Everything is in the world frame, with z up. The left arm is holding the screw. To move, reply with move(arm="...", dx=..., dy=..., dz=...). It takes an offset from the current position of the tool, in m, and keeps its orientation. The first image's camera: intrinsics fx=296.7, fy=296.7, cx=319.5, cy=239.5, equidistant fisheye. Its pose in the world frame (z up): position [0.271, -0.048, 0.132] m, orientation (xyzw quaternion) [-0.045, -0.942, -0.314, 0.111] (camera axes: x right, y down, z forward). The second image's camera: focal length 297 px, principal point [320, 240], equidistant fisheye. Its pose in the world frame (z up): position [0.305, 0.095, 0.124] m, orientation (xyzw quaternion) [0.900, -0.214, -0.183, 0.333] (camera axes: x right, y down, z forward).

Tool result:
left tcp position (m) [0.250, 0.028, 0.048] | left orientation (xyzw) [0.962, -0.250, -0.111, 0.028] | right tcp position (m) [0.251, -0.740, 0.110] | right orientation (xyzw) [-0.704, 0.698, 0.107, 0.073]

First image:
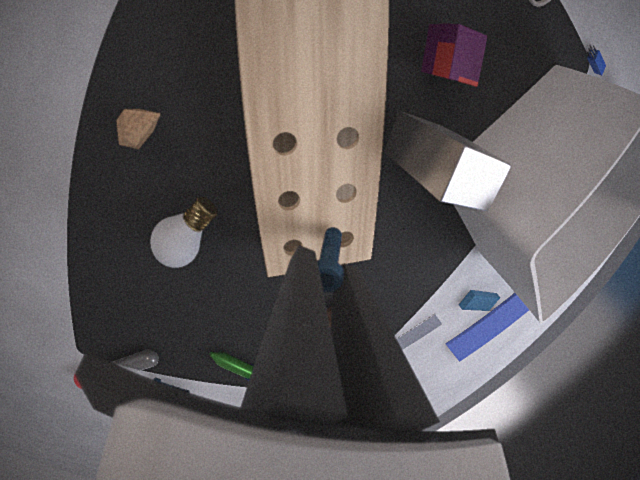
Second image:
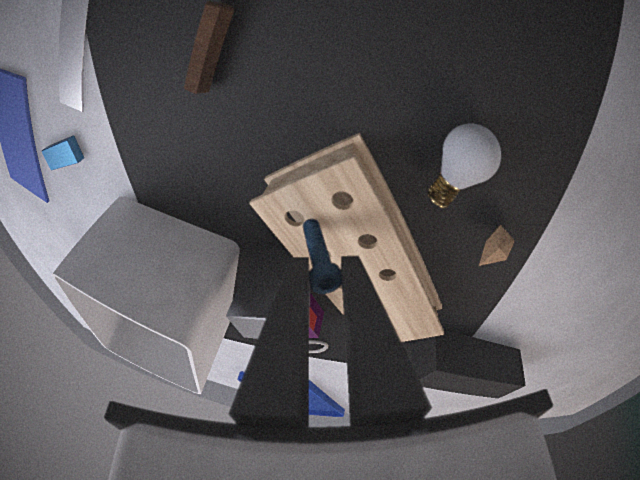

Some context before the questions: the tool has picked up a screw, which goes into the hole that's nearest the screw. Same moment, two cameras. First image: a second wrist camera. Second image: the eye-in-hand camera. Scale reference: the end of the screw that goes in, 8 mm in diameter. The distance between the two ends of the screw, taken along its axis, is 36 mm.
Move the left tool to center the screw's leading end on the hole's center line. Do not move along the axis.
move(arm="left", dx=-0.006, dy=0.005, dz=0.000)

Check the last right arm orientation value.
[-0.704, 0.698, 0.107, 0.073]

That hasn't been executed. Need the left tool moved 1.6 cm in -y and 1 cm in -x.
move(arm="left", dx=-0.010, dy=-0.016, dz=0.000)
